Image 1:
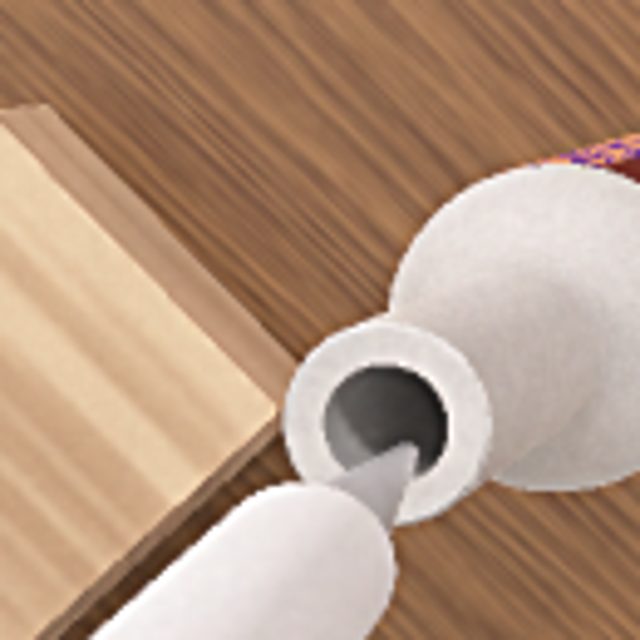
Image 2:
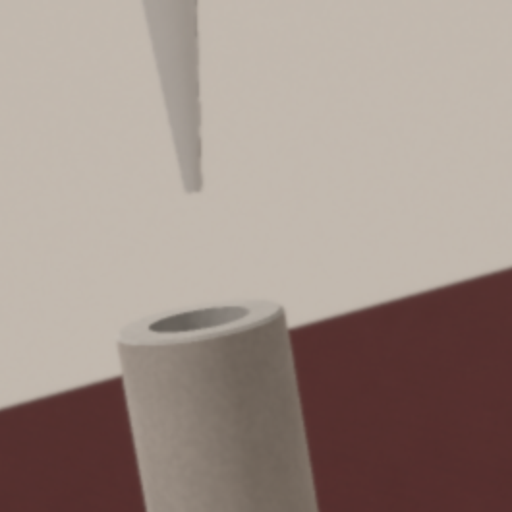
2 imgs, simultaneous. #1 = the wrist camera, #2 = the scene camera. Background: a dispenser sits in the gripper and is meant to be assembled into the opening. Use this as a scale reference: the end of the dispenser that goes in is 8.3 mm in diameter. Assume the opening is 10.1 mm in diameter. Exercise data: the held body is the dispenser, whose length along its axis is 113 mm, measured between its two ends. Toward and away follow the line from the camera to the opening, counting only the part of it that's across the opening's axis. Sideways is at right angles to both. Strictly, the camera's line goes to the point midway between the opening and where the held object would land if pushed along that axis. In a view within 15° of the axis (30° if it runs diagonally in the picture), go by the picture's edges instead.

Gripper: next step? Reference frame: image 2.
Tilt the dispenser's tail end 3 degrees left and 8 degrees towards the camera, pivoting on its tip. Move the dispenser 1.6 mm left and 5.2 mm towards the camera. Then push it straight in.

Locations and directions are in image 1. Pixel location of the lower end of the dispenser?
[406, 453]

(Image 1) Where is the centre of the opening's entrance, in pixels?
[386, 425]

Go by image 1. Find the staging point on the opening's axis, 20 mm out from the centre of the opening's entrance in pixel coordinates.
[292, 478]

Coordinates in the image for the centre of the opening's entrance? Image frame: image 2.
[199, 319]

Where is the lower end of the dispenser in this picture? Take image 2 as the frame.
[193, 192]

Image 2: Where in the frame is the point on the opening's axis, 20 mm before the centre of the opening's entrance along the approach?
[163, 115]

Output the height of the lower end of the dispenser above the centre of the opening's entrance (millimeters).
11.6 mm

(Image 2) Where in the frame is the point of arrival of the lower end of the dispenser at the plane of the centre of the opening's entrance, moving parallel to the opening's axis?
[213, 306]

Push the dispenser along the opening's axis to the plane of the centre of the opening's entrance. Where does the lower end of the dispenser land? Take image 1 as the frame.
[453, 425]
